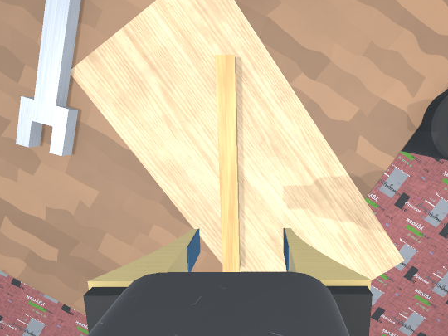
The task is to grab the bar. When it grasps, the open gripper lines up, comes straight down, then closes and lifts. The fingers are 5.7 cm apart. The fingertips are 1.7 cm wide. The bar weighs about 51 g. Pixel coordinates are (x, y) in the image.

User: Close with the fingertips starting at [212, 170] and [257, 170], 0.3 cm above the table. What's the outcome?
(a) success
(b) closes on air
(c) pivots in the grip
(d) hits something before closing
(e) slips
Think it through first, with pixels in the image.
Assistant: Way in: clear.
The fingers overlap it by 1.2 cm from their tips.
Width at the pads: 2.1 cm
Once gripped, the pads press on it head-on.
Weight: about 51 g
Center of mass: [229, 170], 0.1 cm horizontally from the middle of where it's gripped
The pads can hold that.
Answer: a
